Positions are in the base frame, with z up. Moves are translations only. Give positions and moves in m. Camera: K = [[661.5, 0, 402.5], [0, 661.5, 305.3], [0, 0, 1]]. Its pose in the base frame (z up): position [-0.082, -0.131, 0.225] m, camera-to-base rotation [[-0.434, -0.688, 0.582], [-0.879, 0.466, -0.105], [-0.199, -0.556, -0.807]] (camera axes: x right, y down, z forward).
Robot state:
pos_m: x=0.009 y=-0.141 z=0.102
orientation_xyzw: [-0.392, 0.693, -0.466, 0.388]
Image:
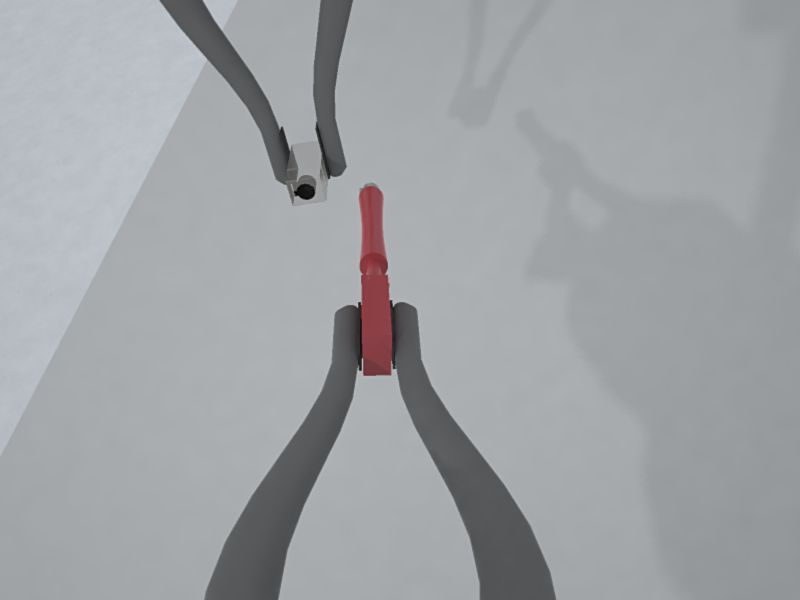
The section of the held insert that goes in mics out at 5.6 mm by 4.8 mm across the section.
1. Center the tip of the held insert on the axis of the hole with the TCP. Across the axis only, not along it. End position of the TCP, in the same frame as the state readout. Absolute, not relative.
x=0.016 y=-0.123 z=0.104
